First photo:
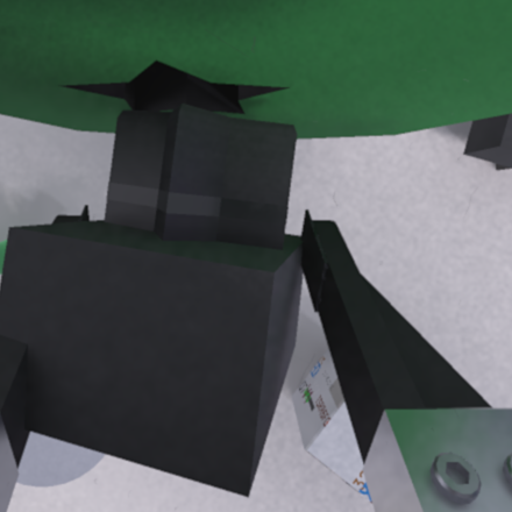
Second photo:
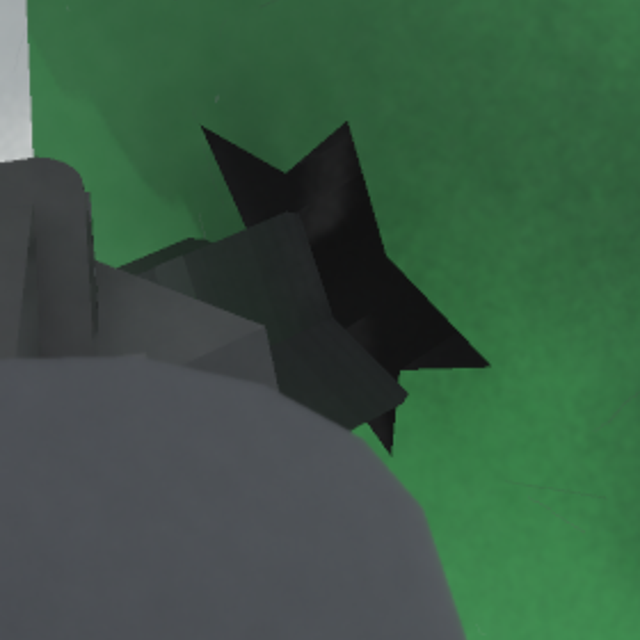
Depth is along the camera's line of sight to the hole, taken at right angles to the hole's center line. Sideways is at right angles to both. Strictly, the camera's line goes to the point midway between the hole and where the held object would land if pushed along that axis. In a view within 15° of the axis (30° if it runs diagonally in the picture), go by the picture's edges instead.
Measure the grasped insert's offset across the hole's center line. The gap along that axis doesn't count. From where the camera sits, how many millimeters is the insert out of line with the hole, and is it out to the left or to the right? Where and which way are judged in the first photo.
6 mm, to the right
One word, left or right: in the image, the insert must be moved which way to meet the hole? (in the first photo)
left
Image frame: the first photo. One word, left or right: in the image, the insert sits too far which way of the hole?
right
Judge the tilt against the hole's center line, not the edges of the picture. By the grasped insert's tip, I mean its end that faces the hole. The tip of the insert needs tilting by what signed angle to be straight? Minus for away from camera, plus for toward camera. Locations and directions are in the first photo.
-2.4°
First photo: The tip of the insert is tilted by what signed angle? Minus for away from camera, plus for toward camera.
+2.4°
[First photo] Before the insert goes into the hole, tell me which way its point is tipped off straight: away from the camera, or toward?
Toward
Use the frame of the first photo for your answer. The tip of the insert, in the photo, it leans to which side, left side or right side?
right
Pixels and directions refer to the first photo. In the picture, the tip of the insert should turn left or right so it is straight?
left
